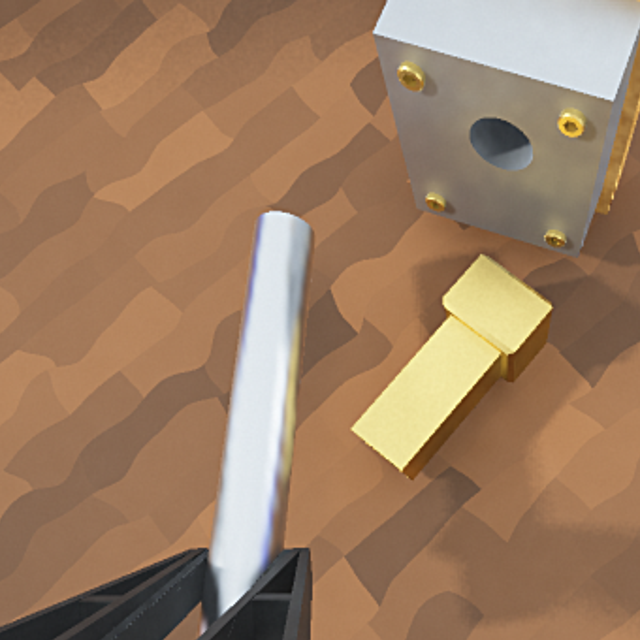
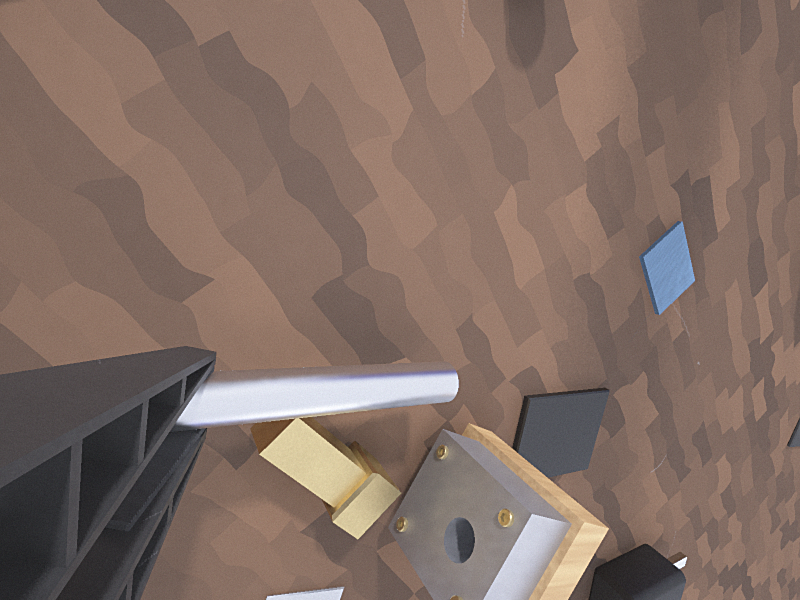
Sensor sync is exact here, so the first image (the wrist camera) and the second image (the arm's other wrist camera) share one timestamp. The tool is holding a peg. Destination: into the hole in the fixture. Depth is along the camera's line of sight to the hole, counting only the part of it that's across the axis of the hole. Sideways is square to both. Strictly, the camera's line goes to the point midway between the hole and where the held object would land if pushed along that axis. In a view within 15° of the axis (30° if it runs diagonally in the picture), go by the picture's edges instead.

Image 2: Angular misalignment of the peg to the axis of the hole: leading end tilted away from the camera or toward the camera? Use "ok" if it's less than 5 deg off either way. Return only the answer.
ok

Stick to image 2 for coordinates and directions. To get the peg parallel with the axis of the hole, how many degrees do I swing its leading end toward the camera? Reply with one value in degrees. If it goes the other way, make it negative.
-1.3

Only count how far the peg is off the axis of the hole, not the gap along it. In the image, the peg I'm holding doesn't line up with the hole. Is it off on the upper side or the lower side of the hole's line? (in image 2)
upper

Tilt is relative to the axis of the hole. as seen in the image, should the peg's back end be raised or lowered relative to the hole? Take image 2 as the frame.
it should be raised.
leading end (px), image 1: (285, 232)
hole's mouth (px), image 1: (501, 145)
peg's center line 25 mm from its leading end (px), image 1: (271, 346)
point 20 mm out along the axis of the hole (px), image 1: (462, 244)
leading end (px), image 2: (444, 381)
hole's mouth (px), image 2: (458, 539)
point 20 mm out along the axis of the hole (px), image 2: (405, 530)
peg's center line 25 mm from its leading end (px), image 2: (367, 387)
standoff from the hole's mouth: 21.3 mm
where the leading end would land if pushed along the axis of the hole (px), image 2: (494, 402)
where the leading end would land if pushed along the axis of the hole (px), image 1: (326, 141)
